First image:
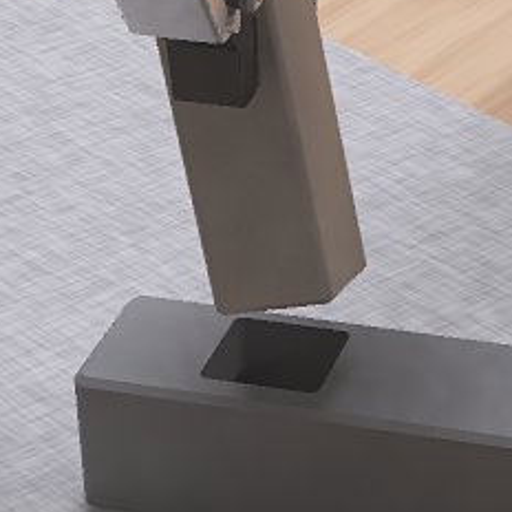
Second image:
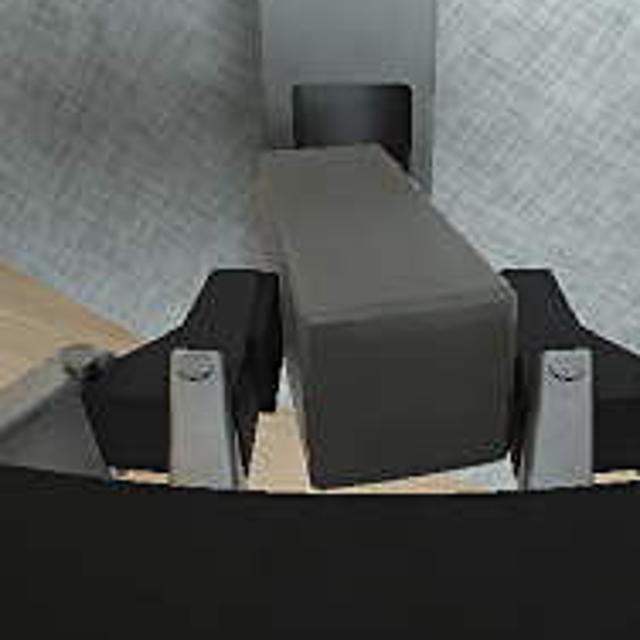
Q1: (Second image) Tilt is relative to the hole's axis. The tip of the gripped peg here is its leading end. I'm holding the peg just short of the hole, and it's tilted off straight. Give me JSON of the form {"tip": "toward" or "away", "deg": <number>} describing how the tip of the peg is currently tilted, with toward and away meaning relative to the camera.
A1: {"tip": "away", "deg": 16}

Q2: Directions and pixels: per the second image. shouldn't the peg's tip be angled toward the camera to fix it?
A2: yes

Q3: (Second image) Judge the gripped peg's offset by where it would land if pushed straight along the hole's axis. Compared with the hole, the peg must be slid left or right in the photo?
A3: Right

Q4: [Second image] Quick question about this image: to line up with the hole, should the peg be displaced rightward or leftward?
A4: It should be displaced rightward.

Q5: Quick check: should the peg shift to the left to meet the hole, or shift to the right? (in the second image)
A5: It should shift to the right.

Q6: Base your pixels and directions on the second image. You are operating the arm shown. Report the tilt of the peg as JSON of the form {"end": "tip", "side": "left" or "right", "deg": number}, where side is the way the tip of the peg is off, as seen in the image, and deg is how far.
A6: {"end": "tip", "side": "left", "deg": 11}

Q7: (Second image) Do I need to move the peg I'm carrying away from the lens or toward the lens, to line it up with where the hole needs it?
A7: I need to move it toward the lens.

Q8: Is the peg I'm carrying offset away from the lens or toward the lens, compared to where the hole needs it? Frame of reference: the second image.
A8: It's offset away from the lens.

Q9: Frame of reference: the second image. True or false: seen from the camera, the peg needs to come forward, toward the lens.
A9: True
